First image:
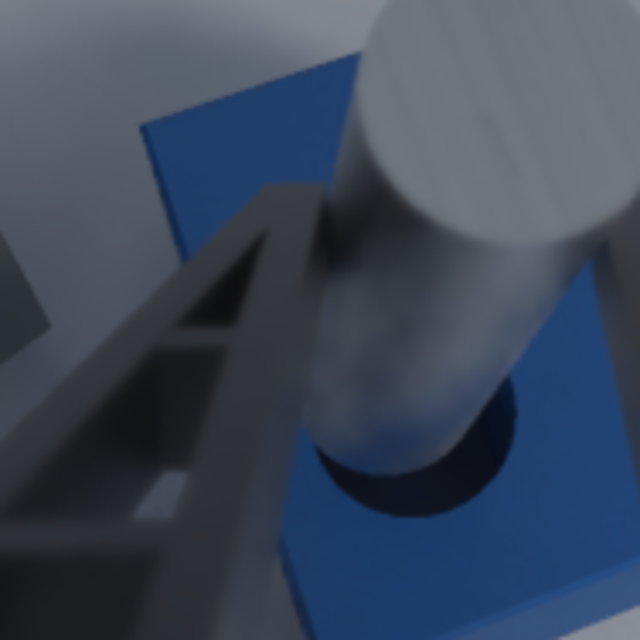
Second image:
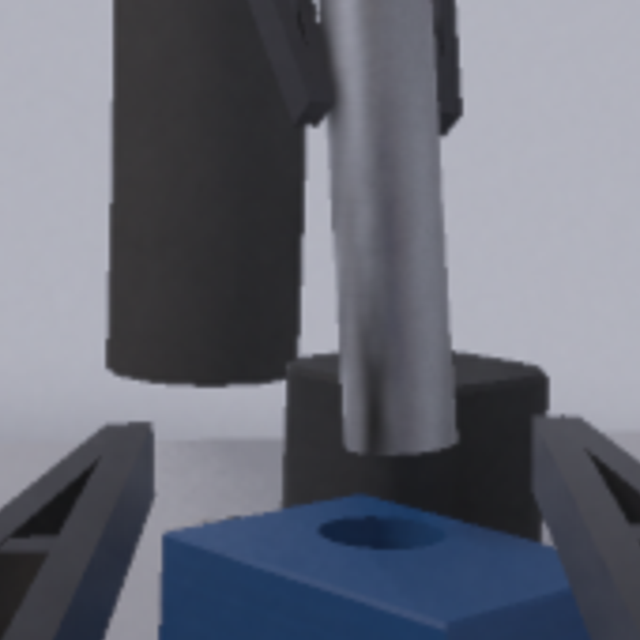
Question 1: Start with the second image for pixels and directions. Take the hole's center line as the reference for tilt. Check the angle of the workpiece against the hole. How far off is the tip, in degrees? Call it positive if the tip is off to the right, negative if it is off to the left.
+6°
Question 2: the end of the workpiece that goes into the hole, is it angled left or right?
right
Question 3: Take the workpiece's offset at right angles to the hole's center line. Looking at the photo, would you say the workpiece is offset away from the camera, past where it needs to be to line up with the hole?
Yes
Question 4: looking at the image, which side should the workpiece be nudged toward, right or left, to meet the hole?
left
